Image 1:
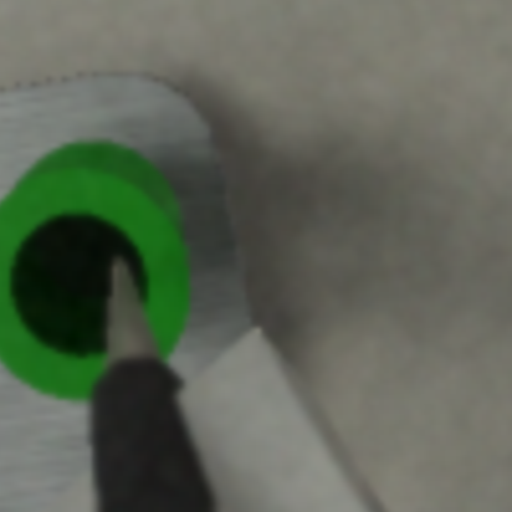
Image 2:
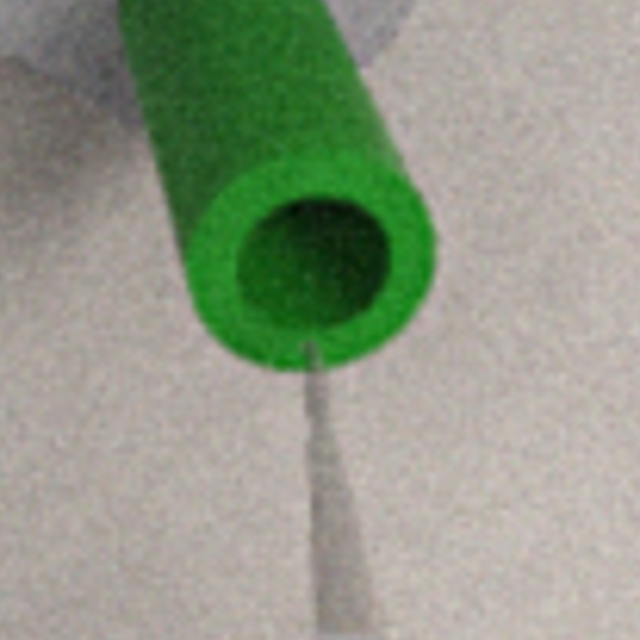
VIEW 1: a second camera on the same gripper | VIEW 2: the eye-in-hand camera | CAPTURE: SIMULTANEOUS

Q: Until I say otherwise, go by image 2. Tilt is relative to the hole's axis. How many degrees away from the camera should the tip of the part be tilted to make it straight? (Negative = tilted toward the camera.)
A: -4°
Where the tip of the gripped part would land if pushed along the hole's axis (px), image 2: [298, 313]
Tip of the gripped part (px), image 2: [309, 342]
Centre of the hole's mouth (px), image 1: [78, 284]
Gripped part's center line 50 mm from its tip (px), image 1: [144, 435]
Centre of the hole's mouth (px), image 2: [314, 265]
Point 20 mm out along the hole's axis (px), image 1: [70, 312]
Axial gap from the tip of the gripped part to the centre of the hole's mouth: 5 mm
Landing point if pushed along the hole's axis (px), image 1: [120, 259]
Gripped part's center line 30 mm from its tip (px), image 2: [343, 566]
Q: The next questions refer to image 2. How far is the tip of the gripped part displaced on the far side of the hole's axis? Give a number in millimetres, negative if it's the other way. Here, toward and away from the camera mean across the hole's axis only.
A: 4
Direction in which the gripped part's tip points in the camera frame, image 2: [-0.17, -0.45, 0.88]
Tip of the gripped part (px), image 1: [119, 264]
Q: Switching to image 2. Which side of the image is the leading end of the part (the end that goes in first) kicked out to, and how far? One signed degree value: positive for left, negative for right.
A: -5°
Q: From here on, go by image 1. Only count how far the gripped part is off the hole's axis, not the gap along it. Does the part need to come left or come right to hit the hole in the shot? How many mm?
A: Left, 4 mm
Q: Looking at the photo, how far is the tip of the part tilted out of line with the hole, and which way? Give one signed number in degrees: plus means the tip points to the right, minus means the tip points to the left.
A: -3°
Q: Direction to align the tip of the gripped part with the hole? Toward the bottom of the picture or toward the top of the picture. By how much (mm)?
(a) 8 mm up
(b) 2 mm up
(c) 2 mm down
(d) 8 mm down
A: c
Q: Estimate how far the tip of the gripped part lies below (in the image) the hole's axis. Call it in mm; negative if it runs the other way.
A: -2
